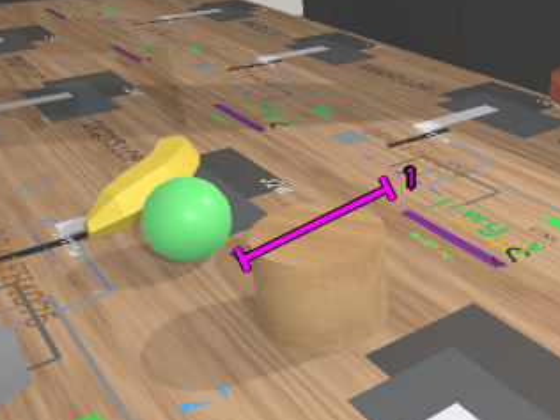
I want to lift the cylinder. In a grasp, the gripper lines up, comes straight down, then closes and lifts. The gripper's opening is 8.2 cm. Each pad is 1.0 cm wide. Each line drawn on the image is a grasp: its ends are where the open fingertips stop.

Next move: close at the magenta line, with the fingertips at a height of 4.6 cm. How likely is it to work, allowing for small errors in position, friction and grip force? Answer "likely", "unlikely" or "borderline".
unlikely
